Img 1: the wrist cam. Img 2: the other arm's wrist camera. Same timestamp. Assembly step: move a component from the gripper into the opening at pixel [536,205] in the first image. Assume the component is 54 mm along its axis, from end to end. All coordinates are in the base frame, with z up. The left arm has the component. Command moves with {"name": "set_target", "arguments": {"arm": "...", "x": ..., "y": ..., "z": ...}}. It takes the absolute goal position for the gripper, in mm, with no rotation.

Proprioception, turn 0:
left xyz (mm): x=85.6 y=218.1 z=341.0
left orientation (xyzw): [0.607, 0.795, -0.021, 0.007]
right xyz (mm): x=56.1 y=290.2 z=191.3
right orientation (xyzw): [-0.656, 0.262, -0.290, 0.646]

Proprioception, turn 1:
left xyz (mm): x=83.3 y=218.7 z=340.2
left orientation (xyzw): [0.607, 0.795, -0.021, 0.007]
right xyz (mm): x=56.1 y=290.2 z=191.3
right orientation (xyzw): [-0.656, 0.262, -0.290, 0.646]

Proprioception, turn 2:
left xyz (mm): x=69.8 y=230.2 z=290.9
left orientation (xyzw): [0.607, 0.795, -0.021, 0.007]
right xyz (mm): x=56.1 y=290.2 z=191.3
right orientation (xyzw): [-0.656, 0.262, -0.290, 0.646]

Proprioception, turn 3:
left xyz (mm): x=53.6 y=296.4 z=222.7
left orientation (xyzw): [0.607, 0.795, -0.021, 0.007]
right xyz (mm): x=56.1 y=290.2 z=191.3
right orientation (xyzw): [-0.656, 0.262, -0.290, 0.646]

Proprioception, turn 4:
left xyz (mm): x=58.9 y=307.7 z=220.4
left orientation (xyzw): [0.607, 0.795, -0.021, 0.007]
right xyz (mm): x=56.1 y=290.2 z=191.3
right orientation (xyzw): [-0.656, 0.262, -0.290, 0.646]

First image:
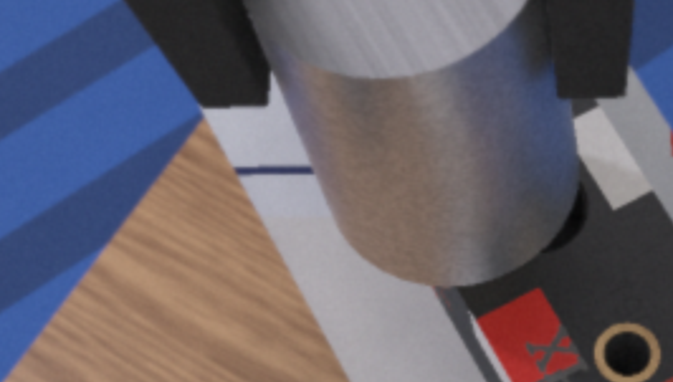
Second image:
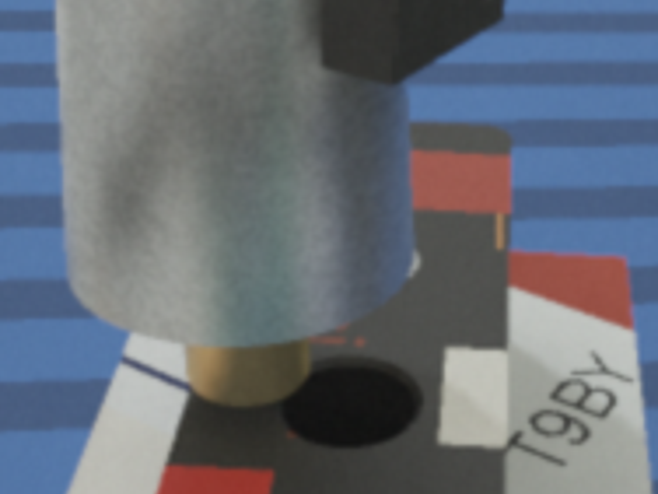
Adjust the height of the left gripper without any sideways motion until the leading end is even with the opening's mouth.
{"name": "set_target", "arguments": {"arm": "left", "x": 58.9, "y": 307.7, "z": 218.8}}
